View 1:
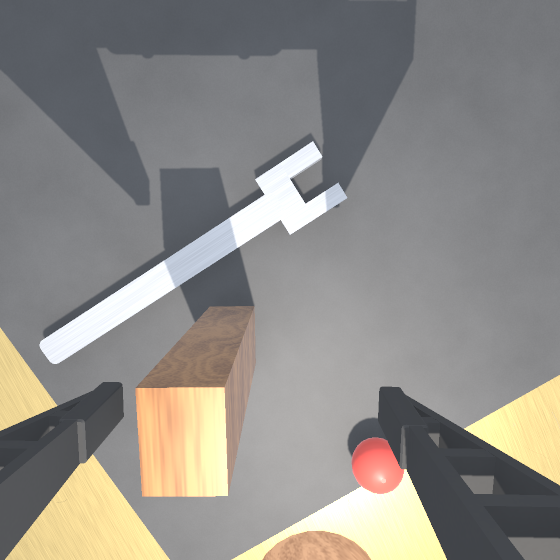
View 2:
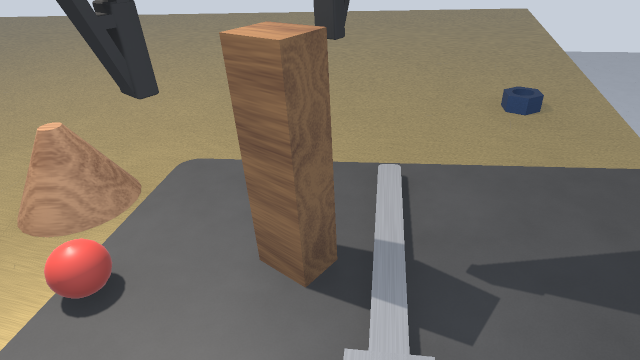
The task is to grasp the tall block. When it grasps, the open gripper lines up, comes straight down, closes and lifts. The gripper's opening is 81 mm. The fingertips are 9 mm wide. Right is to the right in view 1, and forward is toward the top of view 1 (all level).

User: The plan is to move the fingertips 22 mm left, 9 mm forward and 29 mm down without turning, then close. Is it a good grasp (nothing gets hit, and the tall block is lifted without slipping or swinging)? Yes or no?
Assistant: Yes

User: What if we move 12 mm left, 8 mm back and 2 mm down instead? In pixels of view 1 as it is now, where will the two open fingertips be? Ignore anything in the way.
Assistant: [90, 421] and [339, 425]

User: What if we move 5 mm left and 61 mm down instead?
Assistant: [162, 344] and [337, 347]

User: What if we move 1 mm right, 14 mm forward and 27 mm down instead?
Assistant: [152, 335] and [366, 338]

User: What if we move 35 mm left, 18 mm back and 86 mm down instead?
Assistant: [121, 364] and [273, 367]
